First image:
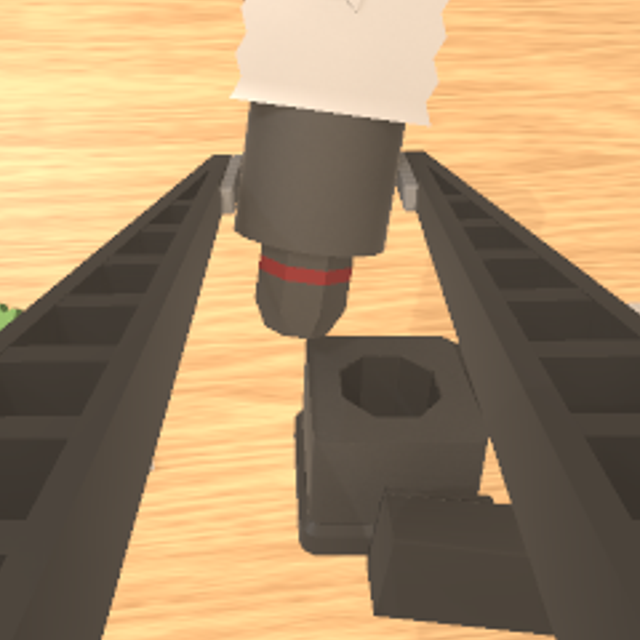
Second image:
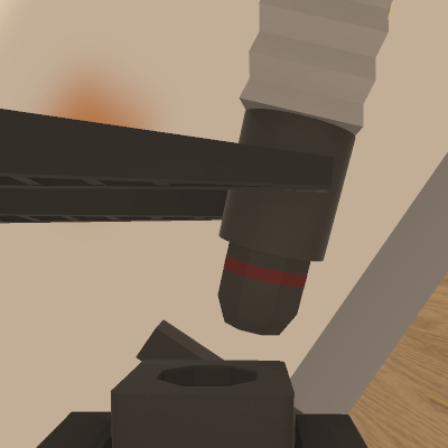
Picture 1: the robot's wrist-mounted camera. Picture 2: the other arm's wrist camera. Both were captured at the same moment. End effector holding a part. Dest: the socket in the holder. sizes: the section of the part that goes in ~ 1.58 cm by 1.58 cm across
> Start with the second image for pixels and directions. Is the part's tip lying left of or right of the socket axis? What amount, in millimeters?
right, 8 mm

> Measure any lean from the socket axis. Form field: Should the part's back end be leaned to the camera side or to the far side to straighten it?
The back end should be leaned 7° to the far side.

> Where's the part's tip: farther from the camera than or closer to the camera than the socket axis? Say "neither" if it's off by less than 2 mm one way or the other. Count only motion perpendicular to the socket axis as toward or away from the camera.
farther

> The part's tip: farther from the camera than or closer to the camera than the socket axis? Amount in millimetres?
farther, 16 mm
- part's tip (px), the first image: (296, 325)
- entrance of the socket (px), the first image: (389, 383)
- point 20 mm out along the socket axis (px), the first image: (399, 282)
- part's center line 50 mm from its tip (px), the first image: (338, 40)
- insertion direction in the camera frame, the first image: [-0.03, 0.92, 0.39]
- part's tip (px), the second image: (252, 326)
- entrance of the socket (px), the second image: (208, 374)
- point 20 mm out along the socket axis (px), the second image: (208, 258)
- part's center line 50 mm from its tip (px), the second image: (315, 61)
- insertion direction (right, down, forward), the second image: [-0.01, 0.99, 0.13]
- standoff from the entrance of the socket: 7 mm
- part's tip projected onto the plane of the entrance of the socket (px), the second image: (252, 358)
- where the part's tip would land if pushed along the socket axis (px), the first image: (295, 355)

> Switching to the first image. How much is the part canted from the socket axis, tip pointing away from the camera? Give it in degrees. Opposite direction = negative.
-13

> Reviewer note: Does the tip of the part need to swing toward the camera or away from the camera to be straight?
The tip needs to swing 13° away from the camera.
